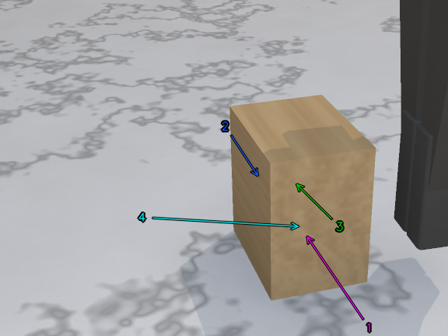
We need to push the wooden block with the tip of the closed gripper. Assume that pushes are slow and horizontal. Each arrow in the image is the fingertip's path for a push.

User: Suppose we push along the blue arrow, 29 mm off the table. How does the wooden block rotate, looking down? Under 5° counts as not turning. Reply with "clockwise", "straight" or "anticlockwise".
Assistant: anticlockwise
